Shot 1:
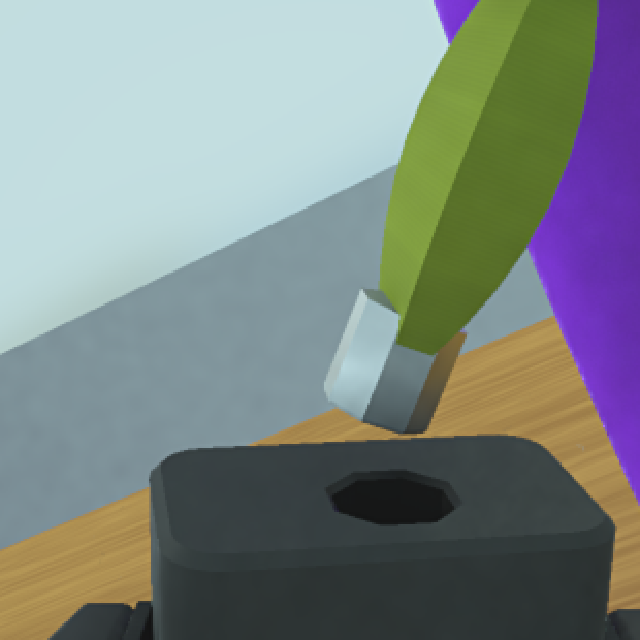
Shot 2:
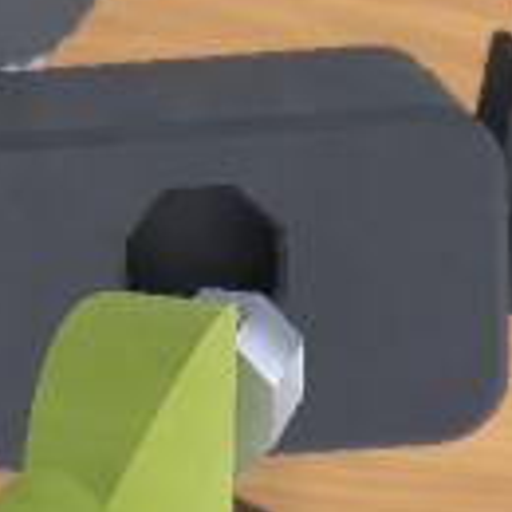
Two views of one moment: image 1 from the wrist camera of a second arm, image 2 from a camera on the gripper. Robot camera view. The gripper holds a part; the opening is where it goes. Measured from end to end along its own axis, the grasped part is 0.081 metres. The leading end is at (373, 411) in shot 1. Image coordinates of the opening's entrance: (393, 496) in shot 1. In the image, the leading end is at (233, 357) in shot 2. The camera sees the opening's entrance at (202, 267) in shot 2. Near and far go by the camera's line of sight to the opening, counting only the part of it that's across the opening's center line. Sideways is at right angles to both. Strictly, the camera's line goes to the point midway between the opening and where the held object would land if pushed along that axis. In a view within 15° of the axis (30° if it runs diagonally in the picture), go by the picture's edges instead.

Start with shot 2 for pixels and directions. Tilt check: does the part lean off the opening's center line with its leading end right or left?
Right
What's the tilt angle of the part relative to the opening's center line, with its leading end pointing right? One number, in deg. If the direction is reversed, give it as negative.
19
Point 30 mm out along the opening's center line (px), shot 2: (251, 383)
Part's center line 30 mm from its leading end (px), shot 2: (141, 495)
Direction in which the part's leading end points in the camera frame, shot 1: [-0.35, 0.91, 0.22]
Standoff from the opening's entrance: 7.9 mm
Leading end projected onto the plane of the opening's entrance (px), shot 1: (370, 477)
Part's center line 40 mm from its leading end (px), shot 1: (512, 68)
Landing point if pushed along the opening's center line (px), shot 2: (221, 327)
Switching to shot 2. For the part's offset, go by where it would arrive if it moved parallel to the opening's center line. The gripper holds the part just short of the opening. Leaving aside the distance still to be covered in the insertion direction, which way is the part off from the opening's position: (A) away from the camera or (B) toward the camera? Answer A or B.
A
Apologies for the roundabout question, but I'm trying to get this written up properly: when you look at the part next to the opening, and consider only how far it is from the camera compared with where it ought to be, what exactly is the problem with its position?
It's too far from the camera
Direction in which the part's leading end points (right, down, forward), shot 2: [0.36, -0.24, 0.90]
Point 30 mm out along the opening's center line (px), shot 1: (405, 227)
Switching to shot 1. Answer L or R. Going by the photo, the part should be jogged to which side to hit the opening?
R
